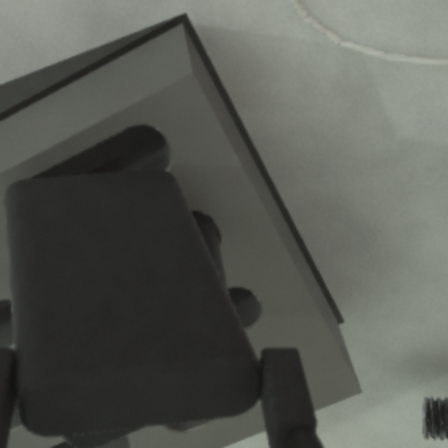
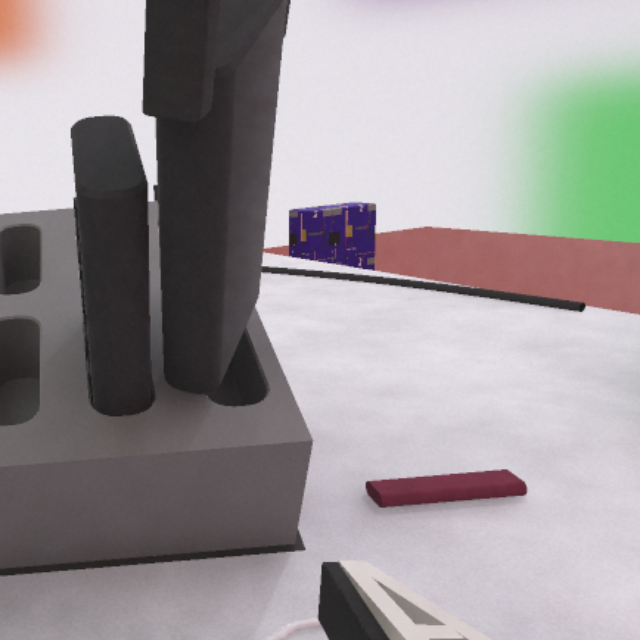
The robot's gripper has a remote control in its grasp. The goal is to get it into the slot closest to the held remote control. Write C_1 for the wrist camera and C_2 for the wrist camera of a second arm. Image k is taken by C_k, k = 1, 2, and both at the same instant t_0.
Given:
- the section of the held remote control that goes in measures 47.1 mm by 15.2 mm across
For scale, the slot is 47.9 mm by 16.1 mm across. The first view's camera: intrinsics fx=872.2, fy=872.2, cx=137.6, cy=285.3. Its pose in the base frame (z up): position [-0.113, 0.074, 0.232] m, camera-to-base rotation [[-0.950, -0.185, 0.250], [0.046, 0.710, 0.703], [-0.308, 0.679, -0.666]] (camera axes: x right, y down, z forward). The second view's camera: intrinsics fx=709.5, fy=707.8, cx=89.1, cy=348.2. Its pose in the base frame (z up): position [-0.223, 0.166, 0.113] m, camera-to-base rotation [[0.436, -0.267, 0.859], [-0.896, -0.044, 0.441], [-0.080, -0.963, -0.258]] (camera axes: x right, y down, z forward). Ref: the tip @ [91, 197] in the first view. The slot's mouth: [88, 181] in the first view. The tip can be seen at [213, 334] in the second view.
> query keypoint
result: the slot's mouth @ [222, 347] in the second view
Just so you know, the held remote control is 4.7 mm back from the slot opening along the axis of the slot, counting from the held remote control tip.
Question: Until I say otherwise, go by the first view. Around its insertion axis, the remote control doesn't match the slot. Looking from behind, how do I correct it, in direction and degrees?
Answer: Counter-clockwise by 29°
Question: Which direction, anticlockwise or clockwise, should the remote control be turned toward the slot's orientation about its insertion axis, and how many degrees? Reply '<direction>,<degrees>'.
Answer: anticlockwise,29
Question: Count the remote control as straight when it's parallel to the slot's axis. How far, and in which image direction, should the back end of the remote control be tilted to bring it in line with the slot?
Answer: 8° to the left
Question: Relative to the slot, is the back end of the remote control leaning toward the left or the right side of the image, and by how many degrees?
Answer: Toward the right side, 8 degrees
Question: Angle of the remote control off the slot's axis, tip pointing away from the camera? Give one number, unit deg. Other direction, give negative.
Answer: 2
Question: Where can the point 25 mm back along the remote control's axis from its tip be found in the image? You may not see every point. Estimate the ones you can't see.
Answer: [103, 243]
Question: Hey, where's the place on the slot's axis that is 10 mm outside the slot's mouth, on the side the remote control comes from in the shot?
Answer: [87, 199]
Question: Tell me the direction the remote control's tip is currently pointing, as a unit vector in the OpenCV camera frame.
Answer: [-0.16, -0.54, 0.83]
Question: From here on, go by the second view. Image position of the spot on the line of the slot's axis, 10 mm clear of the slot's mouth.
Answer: [224, 318]
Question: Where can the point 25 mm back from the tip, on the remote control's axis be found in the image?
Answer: [216, 263]
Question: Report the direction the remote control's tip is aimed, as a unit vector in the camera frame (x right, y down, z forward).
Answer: [0.10, 0.70, 0.70]
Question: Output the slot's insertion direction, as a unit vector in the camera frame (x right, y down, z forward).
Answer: [0.06, 0.79, 0.60]
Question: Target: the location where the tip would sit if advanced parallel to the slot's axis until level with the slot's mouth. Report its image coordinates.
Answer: [213, 347]
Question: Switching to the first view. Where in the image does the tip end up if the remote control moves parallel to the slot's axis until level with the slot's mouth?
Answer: [92, 189]
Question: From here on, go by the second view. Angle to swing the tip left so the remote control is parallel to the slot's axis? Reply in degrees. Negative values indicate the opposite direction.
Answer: 1
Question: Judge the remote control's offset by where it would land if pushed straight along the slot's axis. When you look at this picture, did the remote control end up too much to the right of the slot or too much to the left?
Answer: left
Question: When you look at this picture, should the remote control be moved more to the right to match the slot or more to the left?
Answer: right
